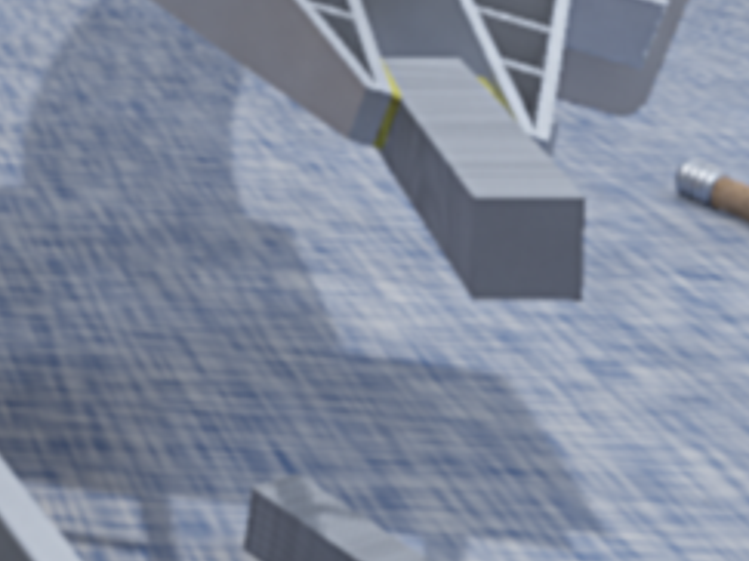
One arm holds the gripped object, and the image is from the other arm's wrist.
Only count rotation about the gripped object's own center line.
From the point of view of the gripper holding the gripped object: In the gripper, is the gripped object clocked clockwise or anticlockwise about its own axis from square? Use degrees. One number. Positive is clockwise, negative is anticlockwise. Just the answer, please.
+18
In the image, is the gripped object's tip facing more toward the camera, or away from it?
toward
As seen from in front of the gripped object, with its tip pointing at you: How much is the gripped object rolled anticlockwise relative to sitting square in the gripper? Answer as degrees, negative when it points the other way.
+18
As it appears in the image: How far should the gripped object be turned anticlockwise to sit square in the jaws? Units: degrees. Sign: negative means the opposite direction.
-18
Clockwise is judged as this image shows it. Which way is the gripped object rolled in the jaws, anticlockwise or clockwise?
anticlockwise
